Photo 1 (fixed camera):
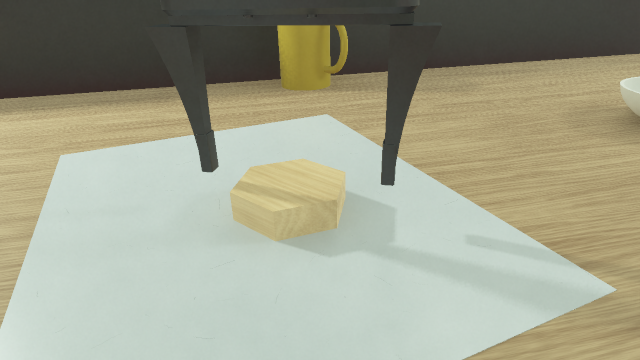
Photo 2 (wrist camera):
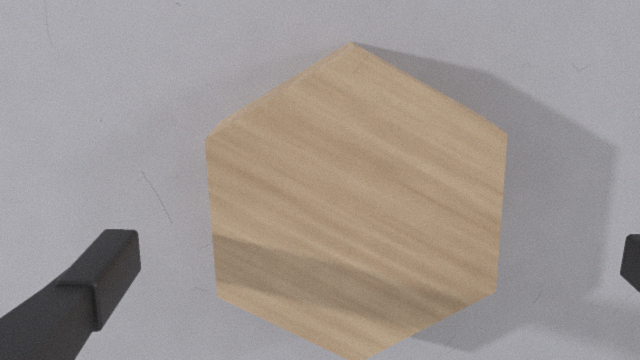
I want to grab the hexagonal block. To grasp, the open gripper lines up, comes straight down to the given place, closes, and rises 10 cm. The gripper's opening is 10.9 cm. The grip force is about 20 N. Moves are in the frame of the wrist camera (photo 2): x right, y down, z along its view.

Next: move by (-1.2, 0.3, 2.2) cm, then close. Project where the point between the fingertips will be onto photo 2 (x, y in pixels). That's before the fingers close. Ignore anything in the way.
(328, 253)

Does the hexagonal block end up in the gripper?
Yes

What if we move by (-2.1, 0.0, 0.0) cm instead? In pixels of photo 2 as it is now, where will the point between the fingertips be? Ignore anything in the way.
(288, 252)

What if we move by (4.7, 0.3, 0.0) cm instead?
(587, 267)

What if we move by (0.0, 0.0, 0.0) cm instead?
(381, 252)

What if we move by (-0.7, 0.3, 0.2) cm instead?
(350, 267)
